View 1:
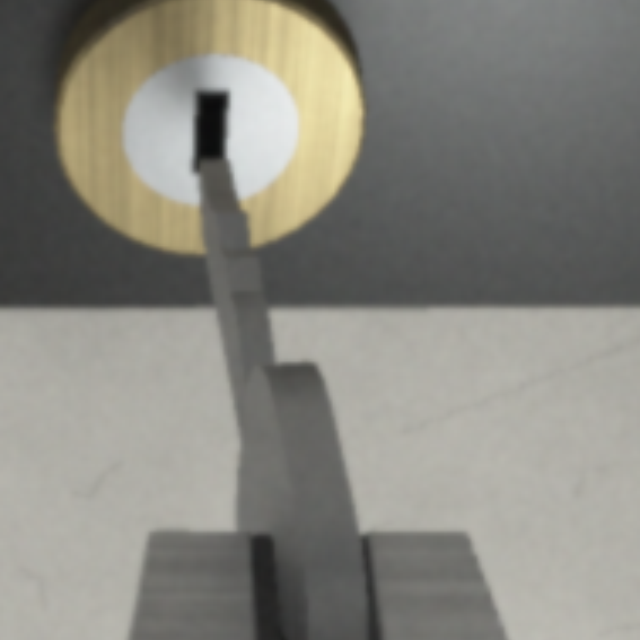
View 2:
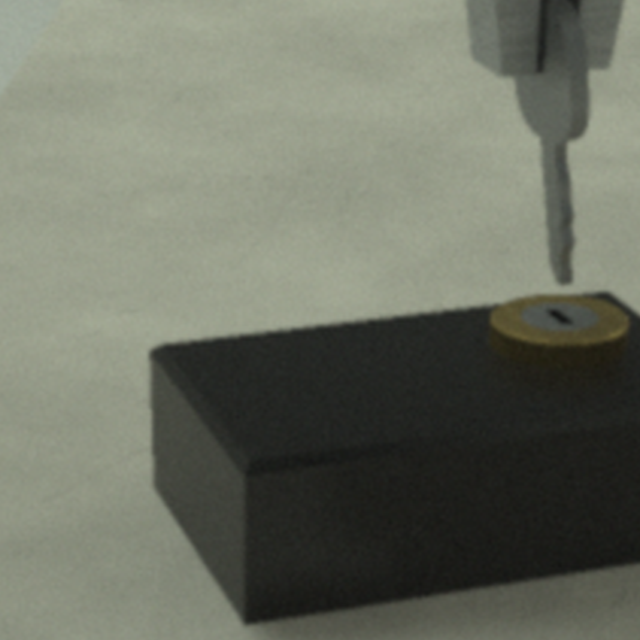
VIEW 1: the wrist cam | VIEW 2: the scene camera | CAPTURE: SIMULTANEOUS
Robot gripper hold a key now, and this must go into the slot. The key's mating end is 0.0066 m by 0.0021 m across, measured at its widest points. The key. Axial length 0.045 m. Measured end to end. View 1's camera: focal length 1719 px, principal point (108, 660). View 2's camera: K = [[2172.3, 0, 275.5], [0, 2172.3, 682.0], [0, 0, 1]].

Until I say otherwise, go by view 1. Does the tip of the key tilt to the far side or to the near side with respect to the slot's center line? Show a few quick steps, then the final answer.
If it were straight, the key would be seen about 36° from end-on
It's seen about 42° from end-on
Its back end leans 42 - 36 = 6° to the far side, so its tip points to the near side
=> near side
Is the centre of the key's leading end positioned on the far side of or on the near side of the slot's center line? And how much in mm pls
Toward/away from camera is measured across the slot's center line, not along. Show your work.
View 1: tip at (214, 171), slot at (210, 132)
View 2: tip at (565, 283), slot at (559, 317)
Let g be the gap along the axis, d the offset away from view 1's camera, and s the offset to the right in view 1
s ≈ 0.1 mm
In view 1 it looks 2.6 mm out along the axis: 0.57 g + 0.82 d = 2.6
In view 2 it looks 5.4 mm out along the axis: 0.94 g + 0.3 d - 0.18 s = 5.4
Solving: g = 6.1 mm, d = -1.1 mm
=> near side, 1.1 mm
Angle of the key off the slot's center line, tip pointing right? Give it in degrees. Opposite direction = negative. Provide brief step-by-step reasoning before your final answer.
Tip at (214, 171)
30 mm back along its center line: (282, 512)
If it were straight, that would be at (232, 483)
The difference has a component of 48.3 px right
At about 16.94 px/mm, that's 48.3 / 16.94 = 2.9 mm
Its back end leans asin(2.9 / 30) = 6° that way, so its tip points left
=> -6
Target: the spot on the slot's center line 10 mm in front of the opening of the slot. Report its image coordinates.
(215, 219)
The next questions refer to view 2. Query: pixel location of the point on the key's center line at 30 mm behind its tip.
(551, 97)
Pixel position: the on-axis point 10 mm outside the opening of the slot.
(563, 258)
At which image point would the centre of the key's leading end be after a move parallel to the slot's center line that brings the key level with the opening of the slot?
(562, 319)
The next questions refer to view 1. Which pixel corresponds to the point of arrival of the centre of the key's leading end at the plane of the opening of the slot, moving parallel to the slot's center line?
(210, 119)
